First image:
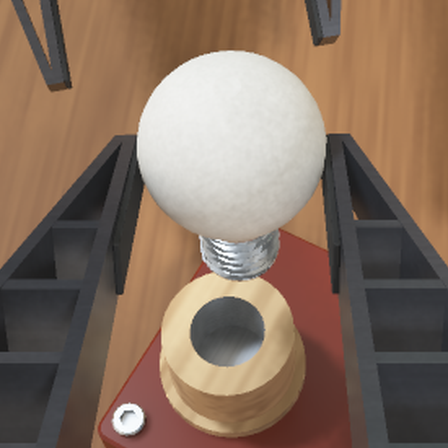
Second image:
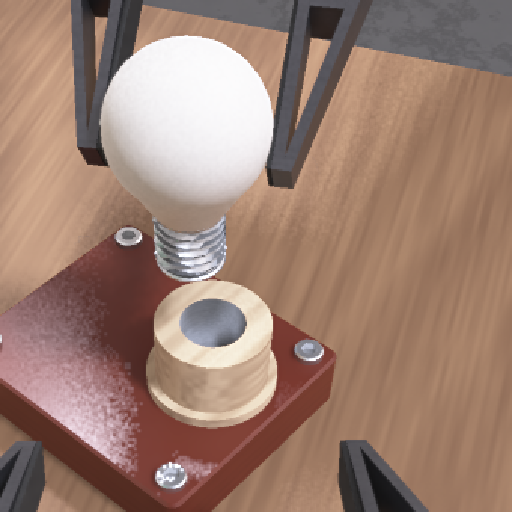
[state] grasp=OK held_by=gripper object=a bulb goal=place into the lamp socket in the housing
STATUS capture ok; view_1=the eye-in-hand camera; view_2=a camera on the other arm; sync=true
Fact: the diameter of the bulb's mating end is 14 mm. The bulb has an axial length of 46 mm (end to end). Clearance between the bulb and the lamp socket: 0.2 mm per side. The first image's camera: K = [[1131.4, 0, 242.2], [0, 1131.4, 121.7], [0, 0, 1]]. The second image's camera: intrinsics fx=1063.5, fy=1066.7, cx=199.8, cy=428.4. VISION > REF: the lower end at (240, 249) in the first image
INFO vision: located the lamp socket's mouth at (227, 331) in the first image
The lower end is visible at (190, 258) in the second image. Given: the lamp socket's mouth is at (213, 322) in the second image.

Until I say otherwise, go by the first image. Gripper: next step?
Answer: Swing the bulb's top 3° closer to the camera, pivoting on its lower end. Shift the bulb 4.5 mm left and 5.0 mm closer to the camera. Then guide it straight in.
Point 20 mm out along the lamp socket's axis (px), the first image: (219, 285)
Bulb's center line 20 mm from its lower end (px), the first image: (235, 186)
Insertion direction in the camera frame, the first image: [0.06, 0.56, 0.83]
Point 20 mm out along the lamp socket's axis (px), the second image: (215, 253)
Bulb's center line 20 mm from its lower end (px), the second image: (188, 179)
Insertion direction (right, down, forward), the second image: [-0.01, 0.61, 0.79]
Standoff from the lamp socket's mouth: 22.9 mm
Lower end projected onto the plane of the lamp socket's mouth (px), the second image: (190, 338)
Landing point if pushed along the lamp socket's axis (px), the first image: (247, 303)
